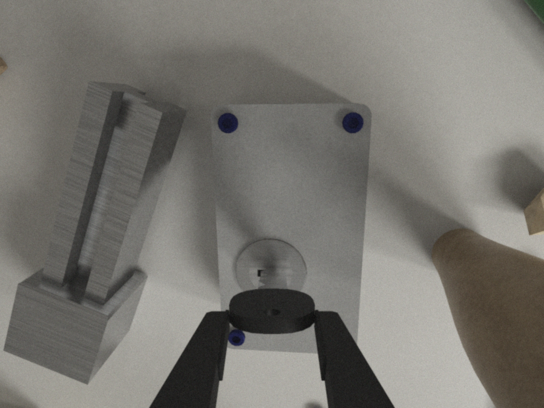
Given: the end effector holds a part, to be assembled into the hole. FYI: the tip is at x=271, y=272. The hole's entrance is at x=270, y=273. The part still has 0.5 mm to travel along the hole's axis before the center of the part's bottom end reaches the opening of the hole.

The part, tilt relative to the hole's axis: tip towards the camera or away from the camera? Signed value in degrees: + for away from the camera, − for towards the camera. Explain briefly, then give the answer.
If it were straight, the part would be seen about 27° from end-on
It's seen about 16° from end-on
Its back end leans 27 - 16 = 11° towards the camera, so its tip points away from the camera
=> 11
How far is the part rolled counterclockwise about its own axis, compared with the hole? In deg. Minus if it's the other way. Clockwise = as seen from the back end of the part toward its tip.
0
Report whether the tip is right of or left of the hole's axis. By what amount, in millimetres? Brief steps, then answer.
Tip at x=271, y=272, hole at x=270, y=273
Gap along the axis ≈ 0.5 mm
Pushed straight in, it lands at x=272, y=271
Its miss has a component of 1.0 px right
Scale that way ≈ 2.96 px/mm
Offset = 1.0 / 2.96 = 0.3 mm
=> right, 0.3 mm
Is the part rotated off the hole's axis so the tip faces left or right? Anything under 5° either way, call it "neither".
neither
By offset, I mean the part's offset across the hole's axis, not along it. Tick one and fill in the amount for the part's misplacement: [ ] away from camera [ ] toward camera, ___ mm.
Toward camera, 0.9 mm
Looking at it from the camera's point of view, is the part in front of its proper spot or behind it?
front
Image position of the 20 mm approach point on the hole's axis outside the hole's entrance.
x=263, y=305
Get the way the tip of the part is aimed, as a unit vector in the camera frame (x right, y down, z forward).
[0.00, -0.10, 1.00]
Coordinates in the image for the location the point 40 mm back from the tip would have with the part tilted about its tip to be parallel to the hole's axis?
x=255, y=349
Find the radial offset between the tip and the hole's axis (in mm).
0.9 mm
